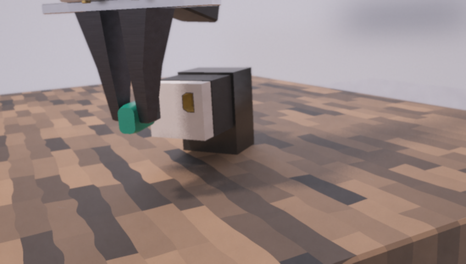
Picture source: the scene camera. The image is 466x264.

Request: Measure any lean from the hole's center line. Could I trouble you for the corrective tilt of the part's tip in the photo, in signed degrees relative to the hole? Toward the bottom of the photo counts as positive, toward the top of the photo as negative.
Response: +3°

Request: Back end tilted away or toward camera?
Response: toward

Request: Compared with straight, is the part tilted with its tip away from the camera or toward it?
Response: It's tilted with its tip away from the camera.

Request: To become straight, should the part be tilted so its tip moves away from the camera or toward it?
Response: It should be tilted so its tip moves toward the camera.

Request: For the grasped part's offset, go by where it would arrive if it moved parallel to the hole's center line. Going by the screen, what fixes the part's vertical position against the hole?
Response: Bring it lower
